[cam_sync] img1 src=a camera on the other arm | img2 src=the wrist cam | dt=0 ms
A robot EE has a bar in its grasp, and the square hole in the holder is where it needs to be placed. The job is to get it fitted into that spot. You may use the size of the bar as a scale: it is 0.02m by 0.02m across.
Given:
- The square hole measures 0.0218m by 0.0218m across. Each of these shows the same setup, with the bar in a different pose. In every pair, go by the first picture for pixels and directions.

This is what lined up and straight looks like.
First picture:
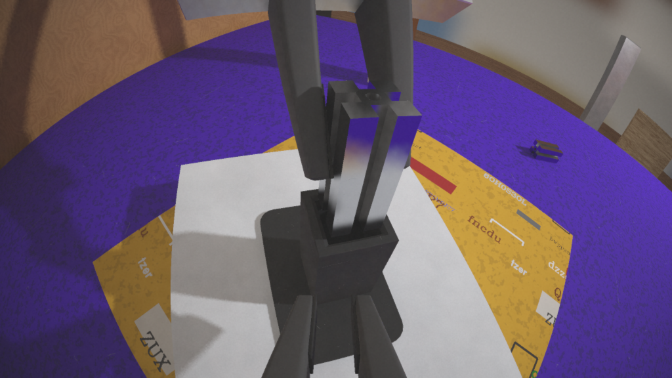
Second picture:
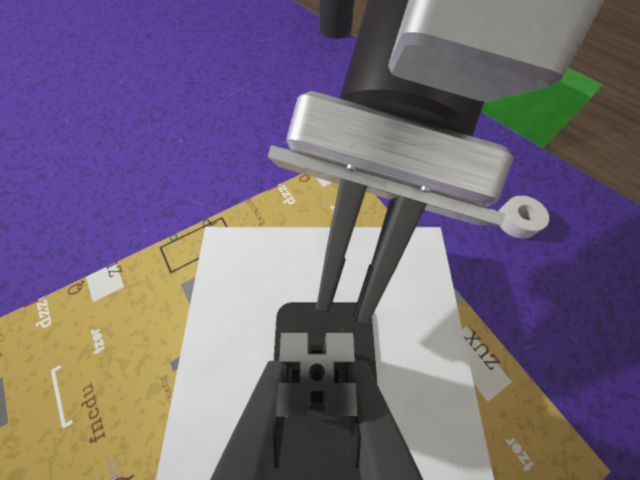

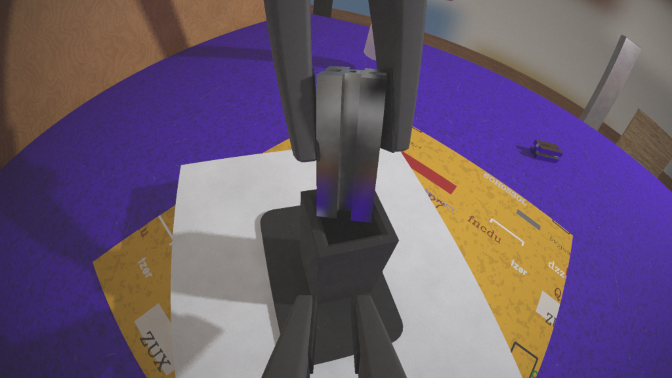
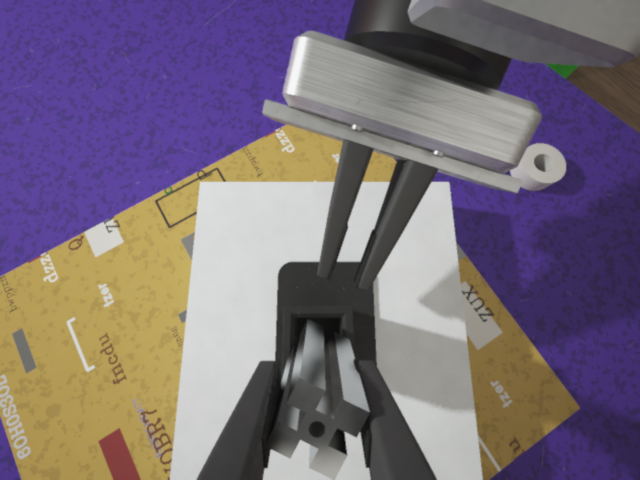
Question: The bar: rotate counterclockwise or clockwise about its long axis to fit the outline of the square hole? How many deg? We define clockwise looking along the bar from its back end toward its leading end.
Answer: 27° counterclockwise
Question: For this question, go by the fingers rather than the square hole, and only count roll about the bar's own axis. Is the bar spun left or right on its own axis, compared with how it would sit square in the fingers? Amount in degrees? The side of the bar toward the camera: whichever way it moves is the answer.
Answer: 27° left
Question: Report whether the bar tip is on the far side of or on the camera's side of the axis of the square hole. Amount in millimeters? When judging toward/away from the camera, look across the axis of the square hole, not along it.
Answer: 2.3 mm to the far side
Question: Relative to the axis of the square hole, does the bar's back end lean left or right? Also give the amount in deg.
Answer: 7° left
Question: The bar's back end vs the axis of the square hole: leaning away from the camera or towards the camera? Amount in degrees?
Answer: 14° away
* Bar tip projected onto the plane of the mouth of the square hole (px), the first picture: (346, 209)

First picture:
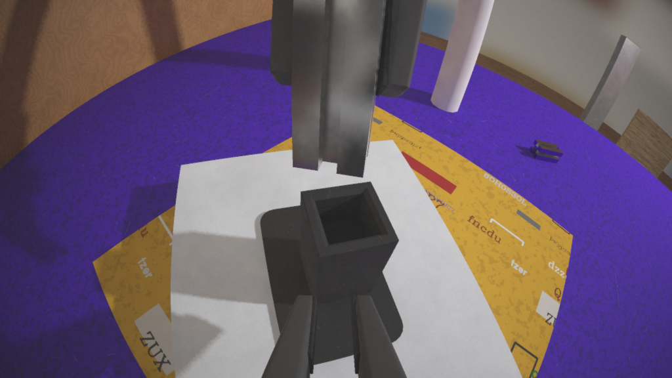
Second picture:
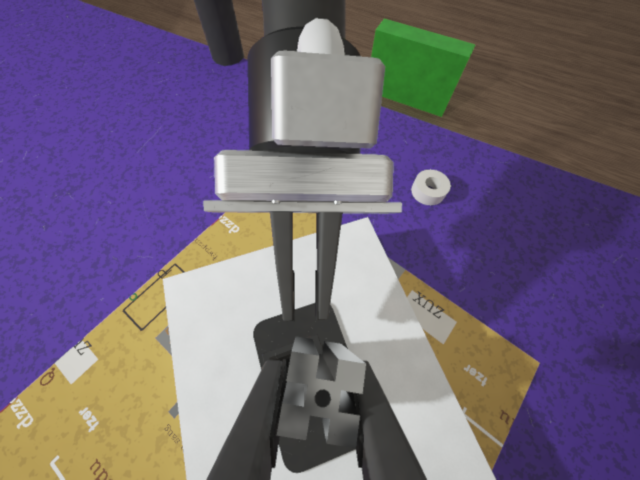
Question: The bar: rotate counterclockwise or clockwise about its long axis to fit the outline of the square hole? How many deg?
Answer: 28° counterclockwise
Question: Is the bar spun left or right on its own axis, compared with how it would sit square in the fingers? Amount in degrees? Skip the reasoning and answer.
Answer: 9° left
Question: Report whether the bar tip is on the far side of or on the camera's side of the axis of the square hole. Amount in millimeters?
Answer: 3.6 mm to the camera's side
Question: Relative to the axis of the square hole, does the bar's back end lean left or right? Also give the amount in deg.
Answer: 4° left
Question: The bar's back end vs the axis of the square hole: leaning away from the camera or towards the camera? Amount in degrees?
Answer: 12° away
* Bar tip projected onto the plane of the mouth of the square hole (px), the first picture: (326, 218)

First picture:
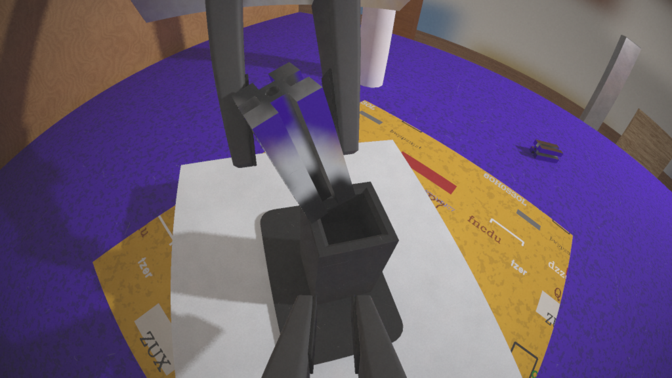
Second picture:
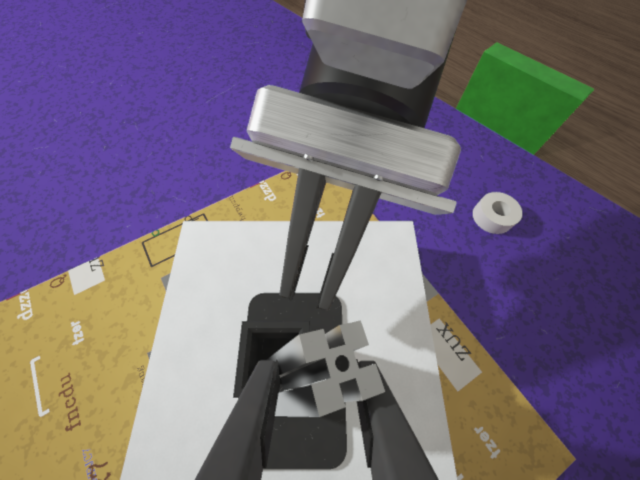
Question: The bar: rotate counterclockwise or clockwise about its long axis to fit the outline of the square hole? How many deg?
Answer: 16° clockwise
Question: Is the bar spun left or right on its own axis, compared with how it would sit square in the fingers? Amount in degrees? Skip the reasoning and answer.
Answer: 17° right
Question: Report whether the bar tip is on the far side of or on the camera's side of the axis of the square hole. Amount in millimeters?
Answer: 5.5 mm to the far side
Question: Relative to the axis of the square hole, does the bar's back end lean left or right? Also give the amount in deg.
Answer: 17° left
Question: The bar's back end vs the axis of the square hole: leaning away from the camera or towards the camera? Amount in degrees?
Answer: 11° towards
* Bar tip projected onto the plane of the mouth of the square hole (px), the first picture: (319, 199)

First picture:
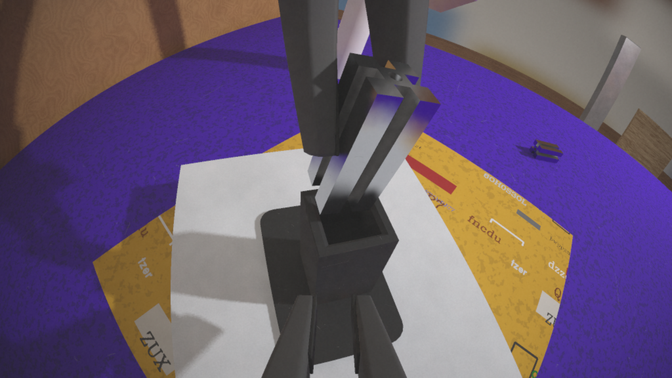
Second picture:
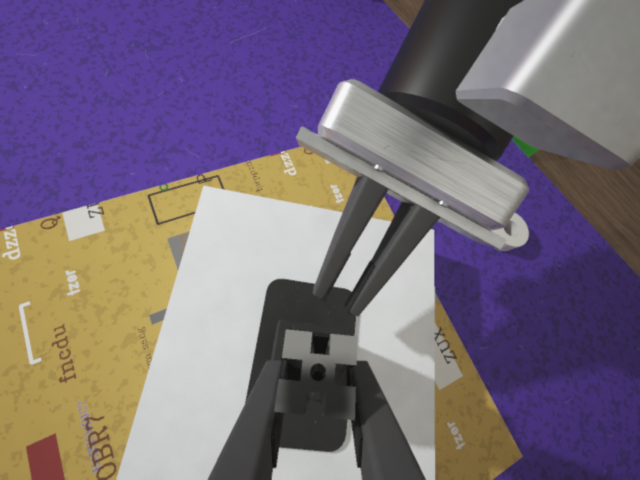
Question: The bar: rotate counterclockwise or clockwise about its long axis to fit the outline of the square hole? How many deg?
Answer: 1° clockwise
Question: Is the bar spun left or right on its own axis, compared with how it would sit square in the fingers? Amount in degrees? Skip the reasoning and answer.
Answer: 5° left
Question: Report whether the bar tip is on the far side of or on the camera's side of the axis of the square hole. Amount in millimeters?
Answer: 3.5 mm to the far side
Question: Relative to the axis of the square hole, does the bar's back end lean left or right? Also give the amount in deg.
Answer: 12° right
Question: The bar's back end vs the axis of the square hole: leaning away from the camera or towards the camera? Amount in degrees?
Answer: 2° towards
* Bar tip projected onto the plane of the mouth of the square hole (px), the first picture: (335, 205)

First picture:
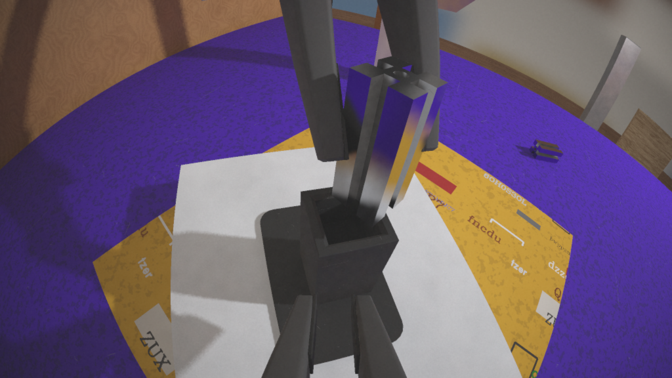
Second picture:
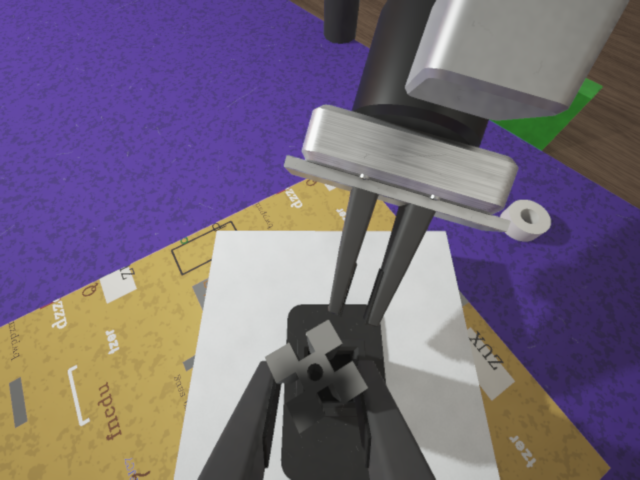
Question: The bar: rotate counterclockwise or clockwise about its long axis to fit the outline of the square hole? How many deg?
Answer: 30° clockwise
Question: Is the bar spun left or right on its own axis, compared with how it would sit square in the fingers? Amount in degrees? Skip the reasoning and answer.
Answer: 30° right
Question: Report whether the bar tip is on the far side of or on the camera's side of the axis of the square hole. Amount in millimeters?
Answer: 3.9 mm to the far side
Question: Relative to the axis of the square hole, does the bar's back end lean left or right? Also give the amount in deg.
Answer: 0°
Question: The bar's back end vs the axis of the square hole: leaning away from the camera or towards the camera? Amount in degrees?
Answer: 0°
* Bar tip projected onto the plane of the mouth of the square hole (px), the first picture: (364, 210)
